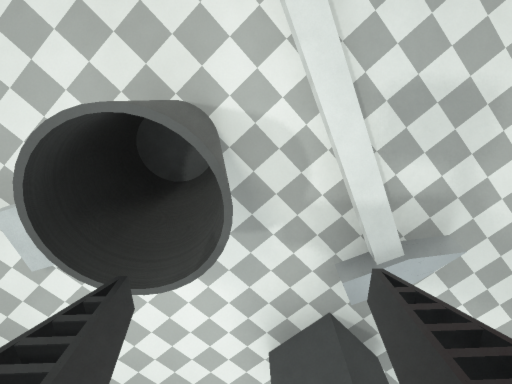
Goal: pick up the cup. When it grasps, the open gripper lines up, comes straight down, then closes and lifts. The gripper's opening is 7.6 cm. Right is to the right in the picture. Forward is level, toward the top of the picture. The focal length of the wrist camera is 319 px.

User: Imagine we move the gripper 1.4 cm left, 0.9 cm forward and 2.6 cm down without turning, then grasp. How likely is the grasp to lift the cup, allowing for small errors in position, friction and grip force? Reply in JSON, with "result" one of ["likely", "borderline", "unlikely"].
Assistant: {"result": "unlikely"}

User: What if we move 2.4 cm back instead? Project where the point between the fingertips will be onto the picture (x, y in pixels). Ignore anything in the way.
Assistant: (251, 343)

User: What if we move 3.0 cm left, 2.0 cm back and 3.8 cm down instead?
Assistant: (184, 268)
